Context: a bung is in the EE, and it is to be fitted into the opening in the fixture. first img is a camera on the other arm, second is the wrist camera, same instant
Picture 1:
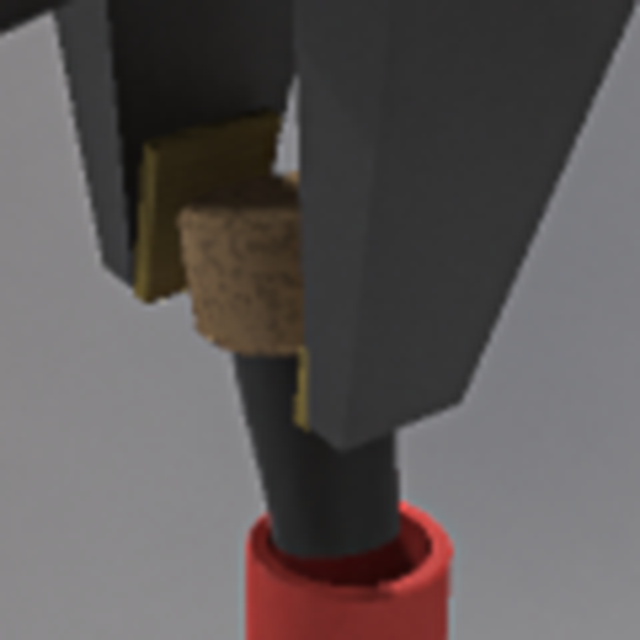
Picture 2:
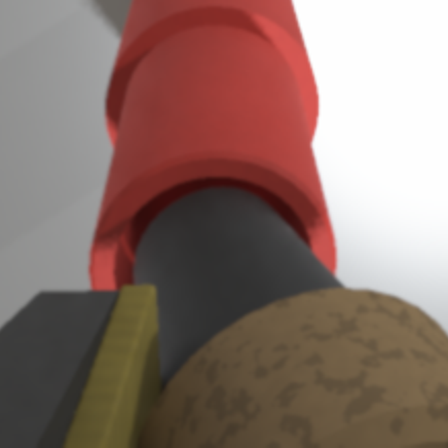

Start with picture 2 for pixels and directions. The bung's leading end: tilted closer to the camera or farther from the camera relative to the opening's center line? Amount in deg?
0°

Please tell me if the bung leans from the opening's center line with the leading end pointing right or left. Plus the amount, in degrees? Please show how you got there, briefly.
Leading end at (211,259)
10 mm back along its center line: (252,340)
If it were straight, that would be at (211,345)
The difference has a component of 41.3 px right
At about 16.27 px/mm, that's 41.3 / 16.27 = 2.5 mm
Its rear end leans asin(2.5 / 10) = 14° that way, so its leading end points left
=> 14° left
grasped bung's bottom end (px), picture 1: (337,534)
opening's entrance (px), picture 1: (350,542)
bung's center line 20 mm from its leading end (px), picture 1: (308,316)
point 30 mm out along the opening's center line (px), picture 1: (362,236)
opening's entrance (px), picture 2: (214,268)
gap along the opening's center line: 1.6 mm
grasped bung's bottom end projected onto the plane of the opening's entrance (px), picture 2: (211,248)
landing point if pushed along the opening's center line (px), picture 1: (337,549)
